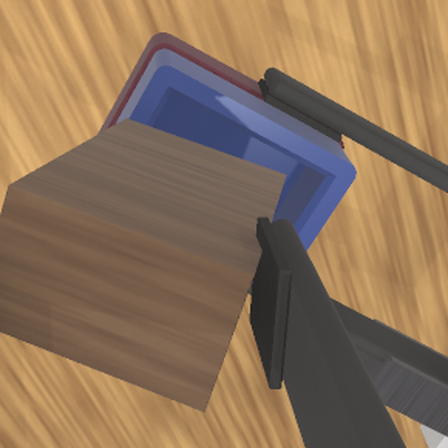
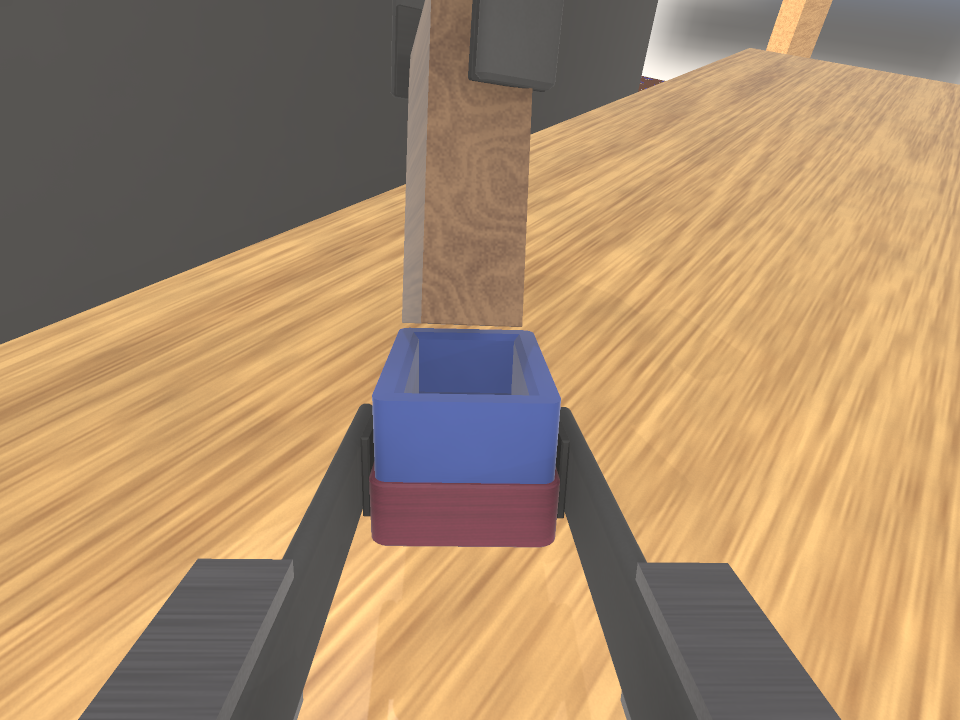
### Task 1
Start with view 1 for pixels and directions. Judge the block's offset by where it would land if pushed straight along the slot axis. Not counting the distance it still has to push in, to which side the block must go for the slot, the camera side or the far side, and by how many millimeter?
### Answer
To the far side, 2.8 mm.
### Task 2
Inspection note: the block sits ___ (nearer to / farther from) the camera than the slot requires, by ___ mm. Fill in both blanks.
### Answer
Nearer to, 2.8 mm
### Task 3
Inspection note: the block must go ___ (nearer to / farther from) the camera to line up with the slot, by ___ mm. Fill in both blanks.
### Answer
Farther from, 2.8 mm
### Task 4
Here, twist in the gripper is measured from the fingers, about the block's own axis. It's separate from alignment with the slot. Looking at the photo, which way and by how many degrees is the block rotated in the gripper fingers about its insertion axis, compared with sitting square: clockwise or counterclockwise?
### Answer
clockwise, 16°
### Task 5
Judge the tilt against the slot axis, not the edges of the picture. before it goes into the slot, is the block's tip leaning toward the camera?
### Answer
no
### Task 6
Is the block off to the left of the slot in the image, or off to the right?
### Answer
It's off to the left.
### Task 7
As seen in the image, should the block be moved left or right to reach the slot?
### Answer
Right
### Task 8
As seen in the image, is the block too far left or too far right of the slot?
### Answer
Too far left
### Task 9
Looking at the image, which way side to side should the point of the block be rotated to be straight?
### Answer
Left
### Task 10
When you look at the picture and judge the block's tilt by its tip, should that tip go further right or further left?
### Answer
The tip should go further left.
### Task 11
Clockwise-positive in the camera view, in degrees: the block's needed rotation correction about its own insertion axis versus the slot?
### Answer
12°
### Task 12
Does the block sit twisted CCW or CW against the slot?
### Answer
It sits twisted 12° CCW.
